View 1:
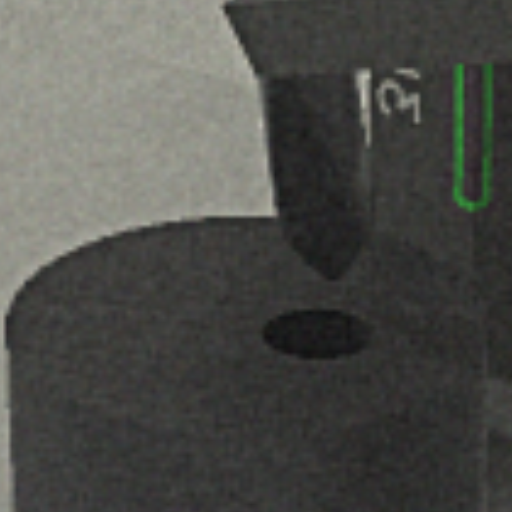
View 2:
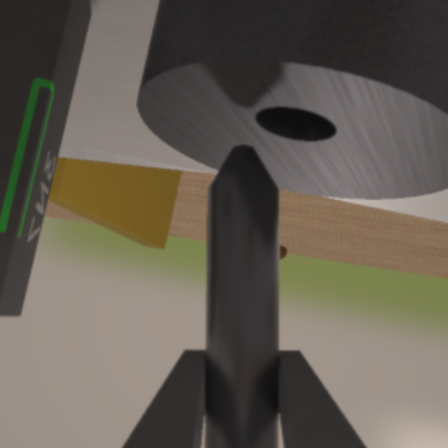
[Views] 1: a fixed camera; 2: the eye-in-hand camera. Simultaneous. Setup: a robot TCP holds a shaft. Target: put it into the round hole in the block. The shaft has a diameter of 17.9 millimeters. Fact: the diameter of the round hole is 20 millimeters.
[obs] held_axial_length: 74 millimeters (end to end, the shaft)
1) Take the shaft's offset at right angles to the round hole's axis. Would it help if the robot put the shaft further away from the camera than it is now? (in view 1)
No
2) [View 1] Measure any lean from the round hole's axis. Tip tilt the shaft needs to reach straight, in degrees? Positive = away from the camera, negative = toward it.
-9°
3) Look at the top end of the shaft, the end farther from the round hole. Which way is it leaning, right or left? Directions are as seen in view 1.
Left
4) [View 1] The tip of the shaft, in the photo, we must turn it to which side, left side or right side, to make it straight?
left
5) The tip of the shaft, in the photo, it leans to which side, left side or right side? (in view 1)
right
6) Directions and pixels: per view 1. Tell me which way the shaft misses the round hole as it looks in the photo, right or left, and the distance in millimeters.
Right, 2.9 millimeters
